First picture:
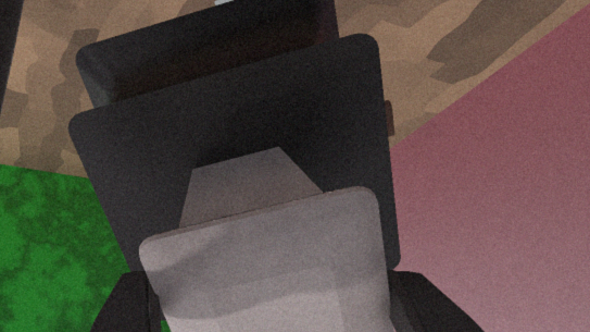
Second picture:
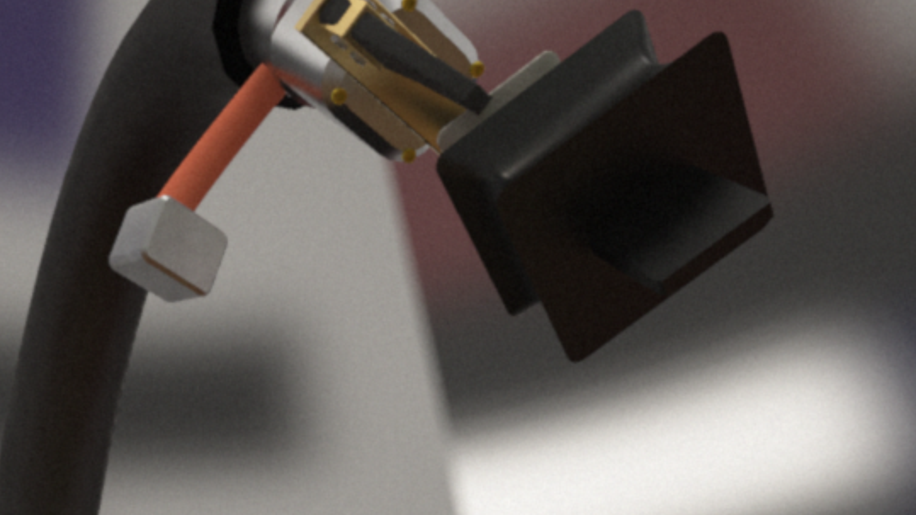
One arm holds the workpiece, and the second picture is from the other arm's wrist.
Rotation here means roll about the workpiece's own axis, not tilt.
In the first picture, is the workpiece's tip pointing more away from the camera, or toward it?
away
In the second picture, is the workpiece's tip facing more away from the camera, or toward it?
toward
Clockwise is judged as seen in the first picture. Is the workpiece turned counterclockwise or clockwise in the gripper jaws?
counterclockwise
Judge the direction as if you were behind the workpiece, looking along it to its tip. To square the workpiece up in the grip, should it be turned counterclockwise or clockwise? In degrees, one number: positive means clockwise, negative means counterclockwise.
18
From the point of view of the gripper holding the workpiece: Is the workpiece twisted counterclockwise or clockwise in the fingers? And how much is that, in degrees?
18° counterclockwise
